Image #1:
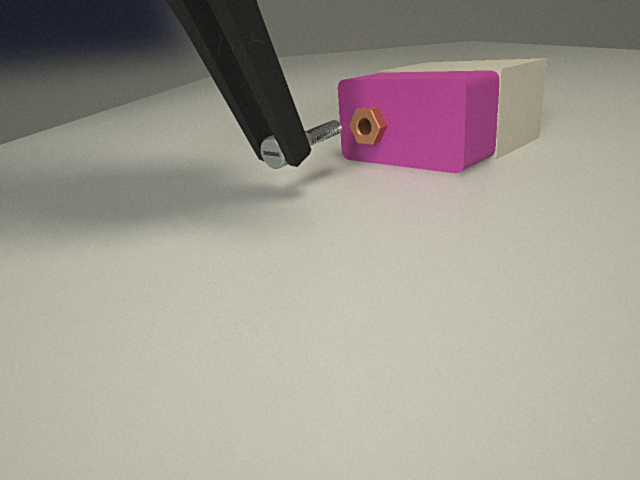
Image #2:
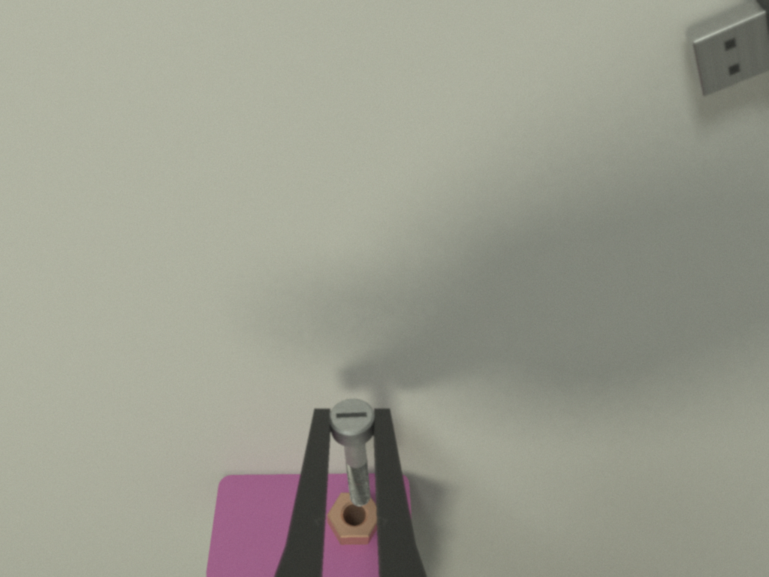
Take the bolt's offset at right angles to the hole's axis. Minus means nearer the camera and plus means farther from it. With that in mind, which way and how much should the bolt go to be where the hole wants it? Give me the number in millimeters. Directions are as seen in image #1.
-0.8 mm
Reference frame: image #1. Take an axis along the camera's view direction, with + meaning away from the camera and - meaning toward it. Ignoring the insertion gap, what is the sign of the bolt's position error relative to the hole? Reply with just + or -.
+
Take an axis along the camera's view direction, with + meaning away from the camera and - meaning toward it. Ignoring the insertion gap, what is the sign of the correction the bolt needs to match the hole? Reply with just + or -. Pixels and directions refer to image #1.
-
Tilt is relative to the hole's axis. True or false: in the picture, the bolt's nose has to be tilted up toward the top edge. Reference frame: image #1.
False
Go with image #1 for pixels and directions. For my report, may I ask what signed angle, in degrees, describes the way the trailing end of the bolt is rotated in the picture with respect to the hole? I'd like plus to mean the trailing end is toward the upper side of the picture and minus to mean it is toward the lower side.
-5°
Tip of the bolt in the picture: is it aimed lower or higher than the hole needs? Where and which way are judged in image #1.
higher
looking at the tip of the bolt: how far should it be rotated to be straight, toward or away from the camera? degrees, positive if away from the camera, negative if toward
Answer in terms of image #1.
-3°
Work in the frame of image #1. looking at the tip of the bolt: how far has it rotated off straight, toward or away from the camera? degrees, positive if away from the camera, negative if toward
+3°
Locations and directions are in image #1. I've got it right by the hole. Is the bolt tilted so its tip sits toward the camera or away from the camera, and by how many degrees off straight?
Tip away from the camera, 3°
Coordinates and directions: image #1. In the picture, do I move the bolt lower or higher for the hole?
Move it lower in the picture.
